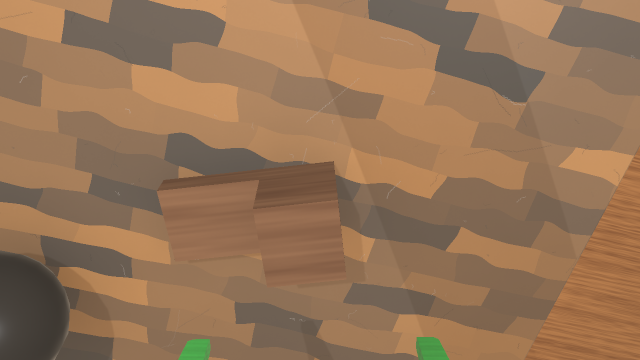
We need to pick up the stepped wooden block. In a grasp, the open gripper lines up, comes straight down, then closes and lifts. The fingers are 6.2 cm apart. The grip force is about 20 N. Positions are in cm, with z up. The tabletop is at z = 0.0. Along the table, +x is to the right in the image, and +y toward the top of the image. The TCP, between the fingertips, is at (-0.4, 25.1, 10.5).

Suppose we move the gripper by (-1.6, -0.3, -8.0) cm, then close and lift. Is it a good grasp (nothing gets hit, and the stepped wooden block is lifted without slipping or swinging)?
Yes.
